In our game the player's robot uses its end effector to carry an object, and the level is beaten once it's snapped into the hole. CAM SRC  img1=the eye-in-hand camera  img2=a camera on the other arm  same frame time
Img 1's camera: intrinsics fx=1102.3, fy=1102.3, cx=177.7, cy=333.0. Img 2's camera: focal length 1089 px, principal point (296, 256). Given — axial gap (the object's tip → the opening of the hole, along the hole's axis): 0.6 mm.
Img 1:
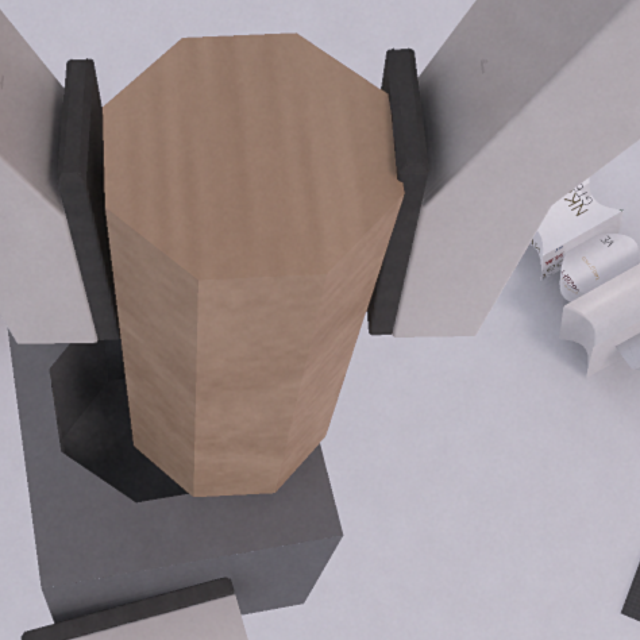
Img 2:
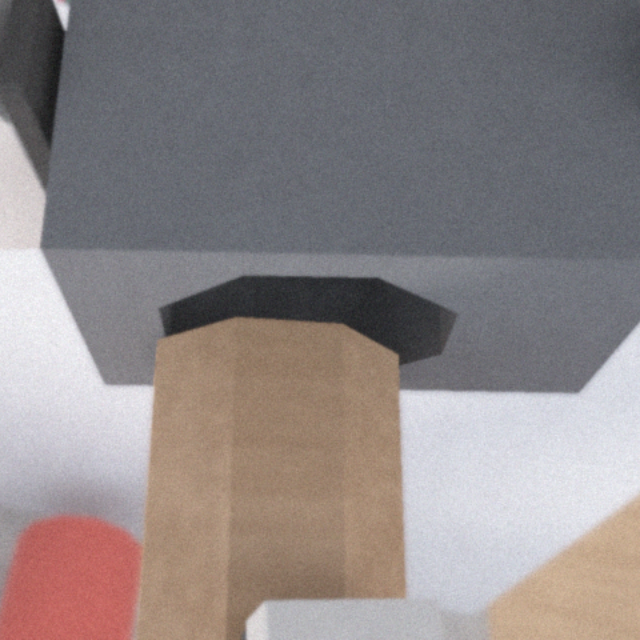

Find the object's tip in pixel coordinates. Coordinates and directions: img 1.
(227, 404)
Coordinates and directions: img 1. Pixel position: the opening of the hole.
(162, 392)
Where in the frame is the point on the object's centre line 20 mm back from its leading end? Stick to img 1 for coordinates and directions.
(235, 318)
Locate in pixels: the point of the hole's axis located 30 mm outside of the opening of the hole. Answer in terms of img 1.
(166, 248)
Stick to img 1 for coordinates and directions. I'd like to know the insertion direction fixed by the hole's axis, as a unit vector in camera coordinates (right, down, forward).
[-0.02, 0.44, 0.90]
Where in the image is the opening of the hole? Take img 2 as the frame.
(307, 332)
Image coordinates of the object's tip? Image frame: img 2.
(273, 364)
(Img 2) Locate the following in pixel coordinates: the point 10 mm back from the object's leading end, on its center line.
(271, 480)
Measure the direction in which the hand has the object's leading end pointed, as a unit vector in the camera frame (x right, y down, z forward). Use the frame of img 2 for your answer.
[0.01, -0.90, 0.44]
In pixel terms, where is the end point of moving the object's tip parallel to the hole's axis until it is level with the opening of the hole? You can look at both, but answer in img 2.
(273, 357)
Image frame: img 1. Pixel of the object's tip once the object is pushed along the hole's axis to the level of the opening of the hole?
(226, 406)
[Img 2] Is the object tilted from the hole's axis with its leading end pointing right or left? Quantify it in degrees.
0.3° left
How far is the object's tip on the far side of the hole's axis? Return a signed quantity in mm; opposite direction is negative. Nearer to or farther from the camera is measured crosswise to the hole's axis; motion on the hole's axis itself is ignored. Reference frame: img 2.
6.4
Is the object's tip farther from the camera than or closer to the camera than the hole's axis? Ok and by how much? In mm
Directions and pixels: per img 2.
6.4 mm farther
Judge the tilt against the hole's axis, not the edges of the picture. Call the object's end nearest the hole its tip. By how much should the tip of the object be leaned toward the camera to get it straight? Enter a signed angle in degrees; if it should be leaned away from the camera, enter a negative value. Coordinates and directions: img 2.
1.7°
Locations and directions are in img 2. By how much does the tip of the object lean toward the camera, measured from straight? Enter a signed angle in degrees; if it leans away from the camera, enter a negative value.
-1.7°
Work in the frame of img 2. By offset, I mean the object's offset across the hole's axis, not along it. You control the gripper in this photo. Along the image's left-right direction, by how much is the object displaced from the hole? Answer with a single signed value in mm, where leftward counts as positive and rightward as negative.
+2.7 mm
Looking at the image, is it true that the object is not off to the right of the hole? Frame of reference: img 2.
Yes
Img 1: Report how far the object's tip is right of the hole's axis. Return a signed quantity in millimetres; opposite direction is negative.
6.9
